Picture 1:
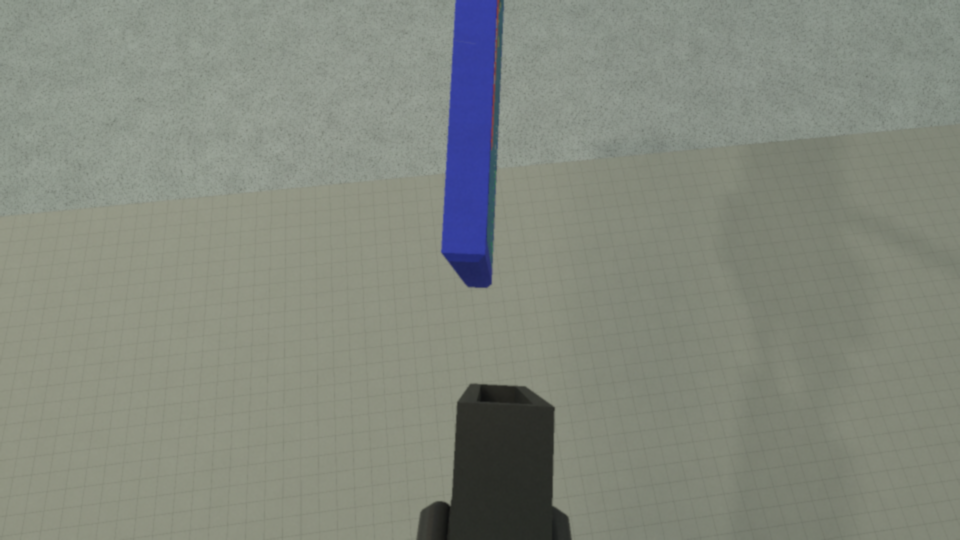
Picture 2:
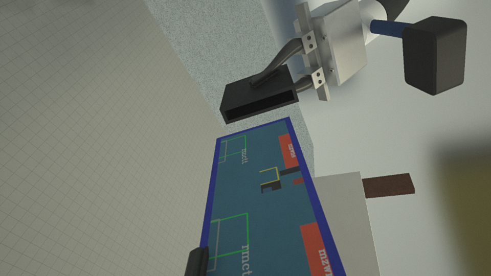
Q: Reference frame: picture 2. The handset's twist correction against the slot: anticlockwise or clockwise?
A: The twist correction is anticlockwise.
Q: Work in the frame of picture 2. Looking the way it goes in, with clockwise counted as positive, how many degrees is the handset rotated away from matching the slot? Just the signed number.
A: +1.6
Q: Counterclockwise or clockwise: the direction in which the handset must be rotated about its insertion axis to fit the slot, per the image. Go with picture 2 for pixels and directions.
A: counterclockwise
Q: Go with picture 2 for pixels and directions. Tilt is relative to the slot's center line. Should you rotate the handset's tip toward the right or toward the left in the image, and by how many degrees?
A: Toward the right, 2.5°
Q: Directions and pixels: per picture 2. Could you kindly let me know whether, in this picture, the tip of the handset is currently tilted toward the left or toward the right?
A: The tip is tilted toward the left.
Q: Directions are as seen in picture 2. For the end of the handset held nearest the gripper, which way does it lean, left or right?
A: right
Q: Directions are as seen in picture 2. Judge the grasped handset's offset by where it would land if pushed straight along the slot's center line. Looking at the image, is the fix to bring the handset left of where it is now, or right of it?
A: The fix is to bring it right.
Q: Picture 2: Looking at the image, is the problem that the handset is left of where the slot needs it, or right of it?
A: It's left of it.
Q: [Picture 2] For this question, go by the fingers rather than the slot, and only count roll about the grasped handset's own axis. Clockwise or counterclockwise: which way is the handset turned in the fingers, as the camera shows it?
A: counterclockwise
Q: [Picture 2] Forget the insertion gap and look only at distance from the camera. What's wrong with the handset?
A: Too far from the camera.
